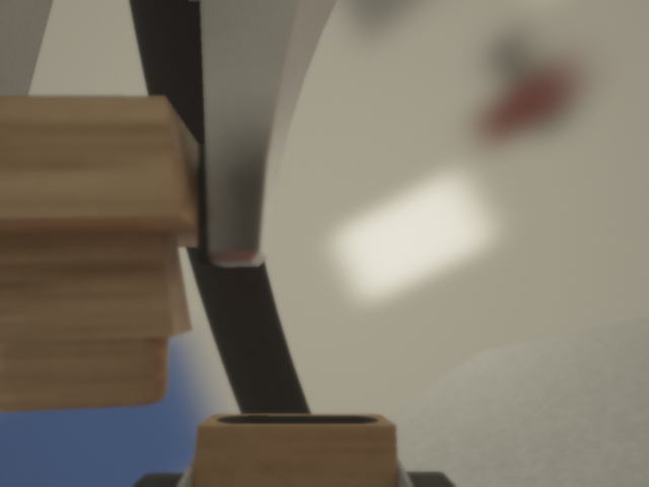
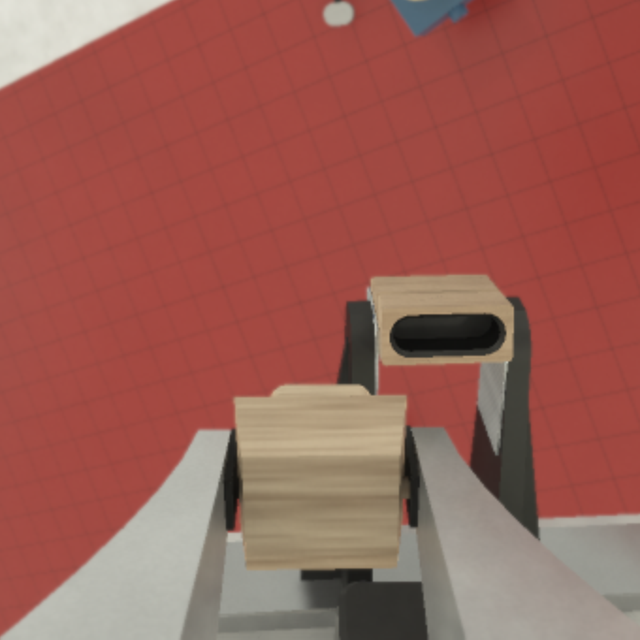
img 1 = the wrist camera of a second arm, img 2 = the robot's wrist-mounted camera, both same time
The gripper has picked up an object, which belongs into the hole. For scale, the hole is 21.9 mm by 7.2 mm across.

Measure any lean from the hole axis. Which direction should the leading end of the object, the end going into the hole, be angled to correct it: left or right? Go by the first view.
left
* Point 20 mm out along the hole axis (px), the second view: (469, 374)
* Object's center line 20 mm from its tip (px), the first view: (92, 240)
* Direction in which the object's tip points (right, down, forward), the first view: [0.03, 0.99, -0.13]
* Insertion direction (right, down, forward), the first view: [-0.01, 0.96, -0.29]
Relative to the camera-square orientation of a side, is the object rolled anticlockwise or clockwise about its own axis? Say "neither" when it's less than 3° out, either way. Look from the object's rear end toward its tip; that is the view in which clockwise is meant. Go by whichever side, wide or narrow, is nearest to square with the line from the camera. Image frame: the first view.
Clockwise
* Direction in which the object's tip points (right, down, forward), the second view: [-0.02, -0.34, 0.94]
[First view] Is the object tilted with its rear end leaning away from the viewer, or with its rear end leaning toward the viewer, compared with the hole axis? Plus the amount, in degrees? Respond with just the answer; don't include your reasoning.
9° toward
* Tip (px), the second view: (320, 394)
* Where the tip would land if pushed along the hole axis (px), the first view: (79, 432)
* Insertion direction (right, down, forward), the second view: [-0.07, -0.18, 0.98]
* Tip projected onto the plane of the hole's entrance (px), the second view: (320, 388)
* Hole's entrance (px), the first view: (298, 419)
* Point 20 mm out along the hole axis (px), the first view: (301, 285)
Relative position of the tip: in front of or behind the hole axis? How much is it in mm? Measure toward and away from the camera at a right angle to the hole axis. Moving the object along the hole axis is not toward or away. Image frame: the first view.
4.6 mm in front
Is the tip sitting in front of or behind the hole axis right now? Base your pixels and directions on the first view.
In front
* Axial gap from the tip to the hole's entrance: 3.1 mm
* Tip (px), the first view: (84, 403)
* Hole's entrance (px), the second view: (448, 335)
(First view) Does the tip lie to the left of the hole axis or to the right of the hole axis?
Left
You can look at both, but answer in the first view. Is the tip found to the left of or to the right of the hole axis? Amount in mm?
27.6 mm left
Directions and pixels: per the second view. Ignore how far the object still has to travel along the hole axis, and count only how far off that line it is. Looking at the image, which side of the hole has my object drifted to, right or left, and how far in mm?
Left, 27.9 mm
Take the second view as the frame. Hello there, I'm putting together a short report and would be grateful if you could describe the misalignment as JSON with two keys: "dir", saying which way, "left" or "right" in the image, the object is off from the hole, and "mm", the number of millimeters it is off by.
{"dir": "left", "mm": 27.9}
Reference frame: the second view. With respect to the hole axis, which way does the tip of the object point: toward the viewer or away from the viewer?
Toward
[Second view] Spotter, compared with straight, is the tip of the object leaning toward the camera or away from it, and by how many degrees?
Toward the camera, 8°
